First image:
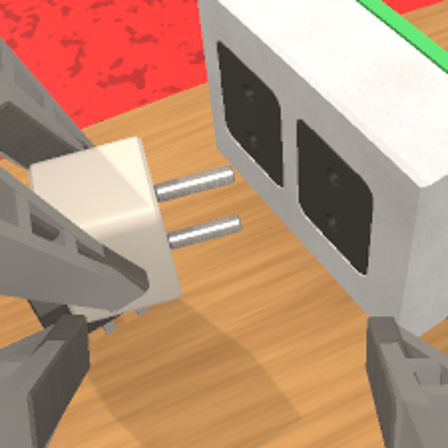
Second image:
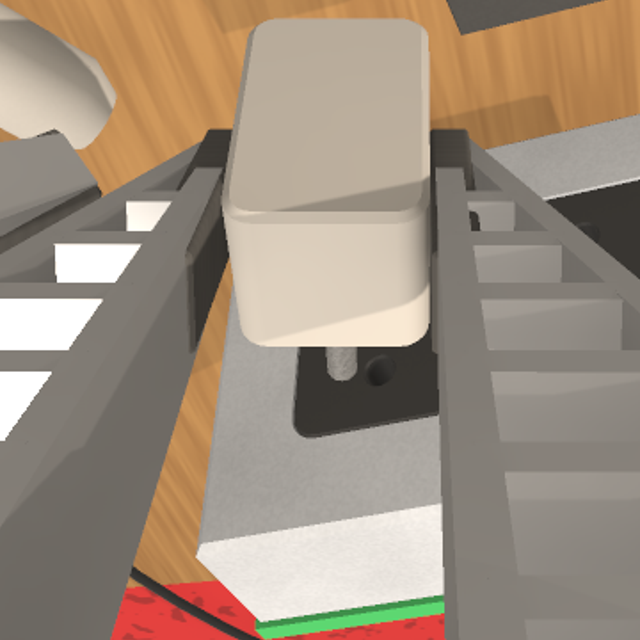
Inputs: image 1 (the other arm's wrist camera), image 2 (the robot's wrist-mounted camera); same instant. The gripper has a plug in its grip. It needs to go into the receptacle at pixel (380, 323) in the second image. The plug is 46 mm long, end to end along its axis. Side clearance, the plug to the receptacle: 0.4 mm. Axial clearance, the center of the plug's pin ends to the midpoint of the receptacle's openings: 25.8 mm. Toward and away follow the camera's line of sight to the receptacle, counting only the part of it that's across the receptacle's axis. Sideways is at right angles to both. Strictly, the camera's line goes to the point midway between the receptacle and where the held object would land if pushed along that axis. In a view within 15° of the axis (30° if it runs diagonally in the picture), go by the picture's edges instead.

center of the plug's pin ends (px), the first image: [236, 198]
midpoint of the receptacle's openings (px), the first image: [331, 200]
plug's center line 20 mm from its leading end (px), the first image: [155, 220]
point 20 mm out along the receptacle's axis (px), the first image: [269, 237]
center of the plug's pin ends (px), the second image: [345, 315]
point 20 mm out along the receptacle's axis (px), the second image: [339, 257]
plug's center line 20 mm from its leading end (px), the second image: [340, 232]
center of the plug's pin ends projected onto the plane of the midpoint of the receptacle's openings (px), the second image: [401, 400]
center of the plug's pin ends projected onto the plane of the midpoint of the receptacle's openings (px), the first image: [323, 150]

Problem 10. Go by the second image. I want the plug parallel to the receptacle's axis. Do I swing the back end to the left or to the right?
left

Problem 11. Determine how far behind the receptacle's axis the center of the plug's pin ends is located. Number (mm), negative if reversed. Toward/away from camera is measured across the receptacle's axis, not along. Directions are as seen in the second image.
-16

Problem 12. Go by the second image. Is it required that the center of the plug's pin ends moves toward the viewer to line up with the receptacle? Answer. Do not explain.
no
